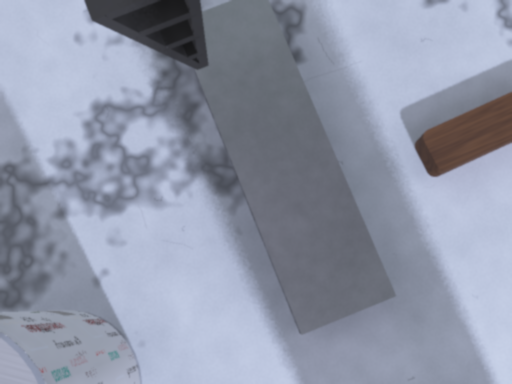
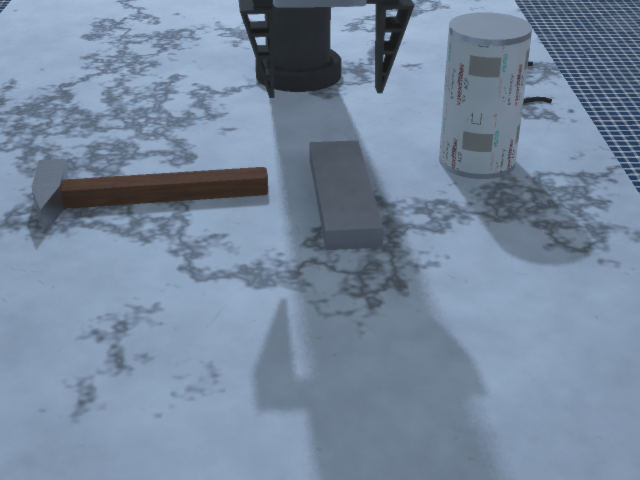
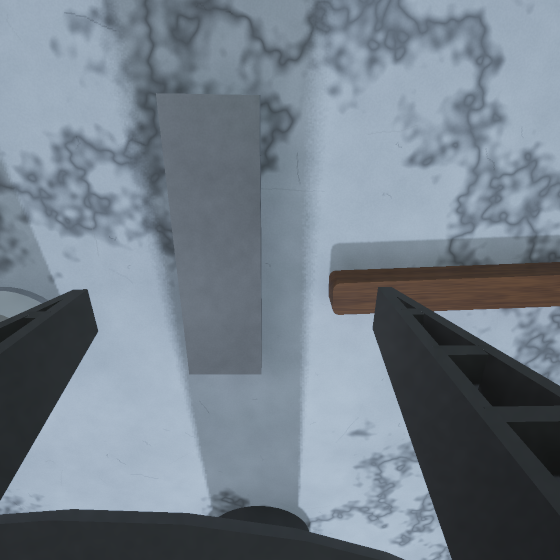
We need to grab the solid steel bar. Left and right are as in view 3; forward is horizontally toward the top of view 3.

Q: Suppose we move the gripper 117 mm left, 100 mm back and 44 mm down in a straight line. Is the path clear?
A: No.
